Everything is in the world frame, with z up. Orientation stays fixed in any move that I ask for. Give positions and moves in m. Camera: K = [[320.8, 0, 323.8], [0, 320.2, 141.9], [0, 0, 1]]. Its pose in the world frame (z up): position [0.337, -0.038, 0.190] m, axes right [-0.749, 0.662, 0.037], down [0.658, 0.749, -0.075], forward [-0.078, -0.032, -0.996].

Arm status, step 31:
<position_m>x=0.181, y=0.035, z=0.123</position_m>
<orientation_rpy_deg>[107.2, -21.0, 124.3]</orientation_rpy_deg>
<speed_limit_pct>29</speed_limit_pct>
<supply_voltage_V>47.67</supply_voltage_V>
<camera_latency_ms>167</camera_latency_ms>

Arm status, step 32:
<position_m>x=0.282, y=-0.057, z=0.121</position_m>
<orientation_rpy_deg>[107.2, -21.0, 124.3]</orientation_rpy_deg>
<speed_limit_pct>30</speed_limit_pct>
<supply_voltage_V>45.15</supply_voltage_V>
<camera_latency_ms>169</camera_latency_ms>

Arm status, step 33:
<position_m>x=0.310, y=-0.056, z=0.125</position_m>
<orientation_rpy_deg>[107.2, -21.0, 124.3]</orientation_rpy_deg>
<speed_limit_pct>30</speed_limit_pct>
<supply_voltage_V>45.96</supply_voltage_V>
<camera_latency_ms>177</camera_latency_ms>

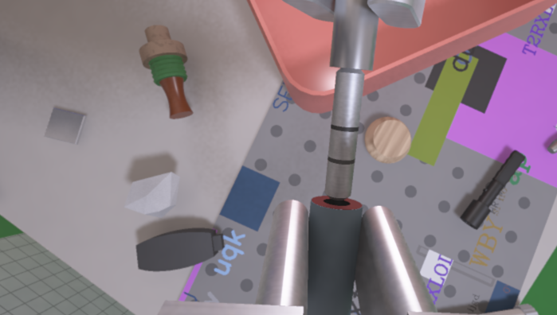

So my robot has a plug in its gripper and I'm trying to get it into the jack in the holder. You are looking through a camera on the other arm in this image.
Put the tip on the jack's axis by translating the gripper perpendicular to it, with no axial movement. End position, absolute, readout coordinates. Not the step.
x=0.310, y=-0.056, z=0.125
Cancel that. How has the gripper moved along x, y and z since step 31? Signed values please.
x=0.129, y=-0.091, z=0.002
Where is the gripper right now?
x=0.310, y=-0.056, z=0.125
